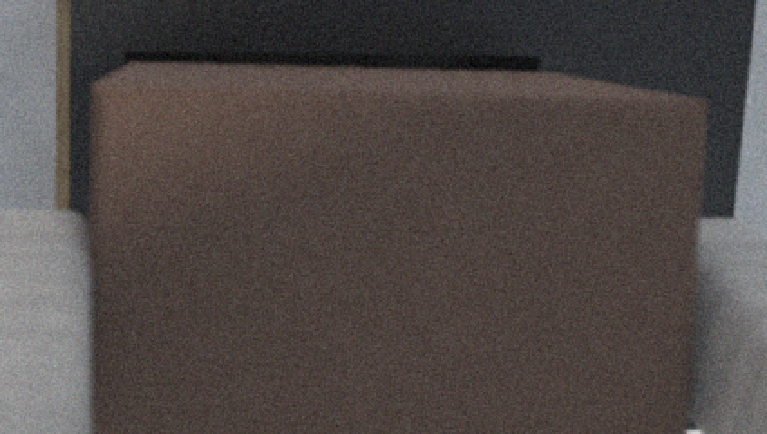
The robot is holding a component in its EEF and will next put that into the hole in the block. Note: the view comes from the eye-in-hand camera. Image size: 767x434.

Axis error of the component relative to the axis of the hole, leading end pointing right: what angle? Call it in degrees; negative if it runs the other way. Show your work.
Leading end at (332, 202)
30 mm back along its center line: (365, 257)
If it were straight, that would be at (394, 295)
The difference has a component of 29.4 px left
At about 12.7 px/mm, that's 29.4 / 12.7 = 2.3 mm
Its back end leans asin(2.3 / 30) = 4° that way, so its leading end points right
So: 4
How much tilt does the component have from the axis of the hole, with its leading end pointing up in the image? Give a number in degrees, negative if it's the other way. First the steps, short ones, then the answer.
Leading end at (332, 202)
30 mm back along its center line: (365, 257)
If it were straight, that would be at (394, 295)
The difference has a component of 37.2 px up in the image
At about 12.17 px/mm, that's 37.2 / 12.17 = 3.1 mm
Its back end leans asin(3.1 / 30) = 6° that way, so its leading end points down in the image
So: -6
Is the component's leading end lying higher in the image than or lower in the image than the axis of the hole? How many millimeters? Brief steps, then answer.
Leading end at (332, 202), hole at (325, 189)
Gap along the axis ≈ 4.6 mm
Pushed straight in, it lands at (325, 191)
Its miss has a component of 2.0 px down in the image
Scale that way ≈ 9.24 px/mm
Offset = 2.0 / 9.24 = 0.2 mm
So: Lower, 0.2 mm
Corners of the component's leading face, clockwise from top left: (139, 70), (540, 80), (527, 335), (133, 318)
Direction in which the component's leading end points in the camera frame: [0.09, -0.08, 0.99]
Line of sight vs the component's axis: 10 degrees
